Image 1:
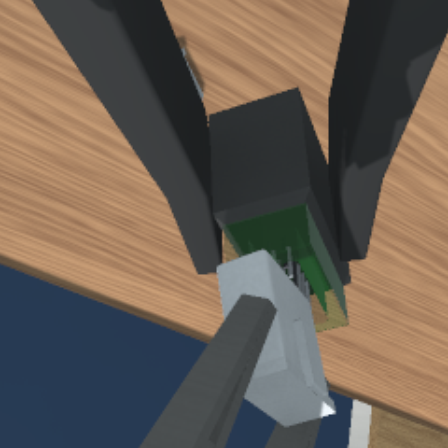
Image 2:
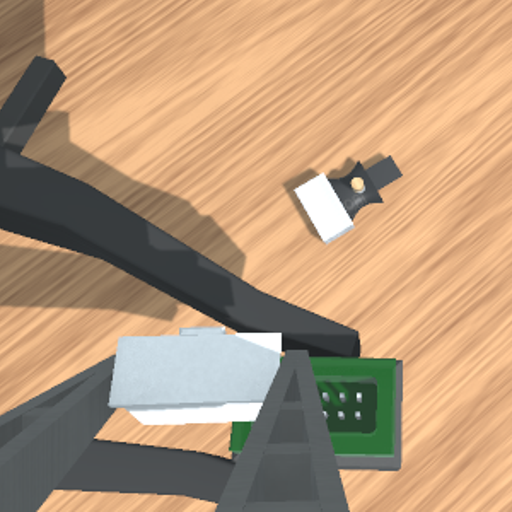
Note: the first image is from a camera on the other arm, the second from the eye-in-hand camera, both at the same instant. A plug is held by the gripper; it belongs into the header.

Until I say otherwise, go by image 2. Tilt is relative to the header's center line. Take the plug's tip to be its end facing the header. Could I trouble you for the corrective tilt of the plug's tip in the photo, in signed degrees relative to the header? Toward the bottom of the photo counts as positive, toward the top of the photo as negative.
-3°
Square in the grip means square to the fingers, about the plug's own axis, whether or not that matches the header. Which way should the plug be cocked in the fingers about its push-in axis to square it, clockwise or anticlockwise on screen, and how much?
clockwise, 2°
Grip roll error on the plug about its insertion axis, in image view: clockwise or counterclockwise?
counterclockwise
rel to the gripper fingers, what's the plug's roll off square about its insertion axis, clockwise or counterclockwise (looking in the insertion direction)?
counterclockwise
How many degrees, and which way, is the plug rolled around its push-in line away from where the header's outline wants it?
4° counterclockwise.
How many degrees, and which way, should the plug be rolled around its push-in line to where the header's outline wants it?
4° clockwise.
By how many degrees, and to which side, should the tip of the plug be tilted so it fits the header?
7° to the right
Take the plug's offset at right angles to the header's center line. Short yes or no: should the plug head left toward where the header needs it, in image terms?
No
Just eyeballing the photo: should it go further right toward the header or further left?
It should go further right.
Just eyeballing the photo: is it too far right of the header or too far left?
It's too far left.
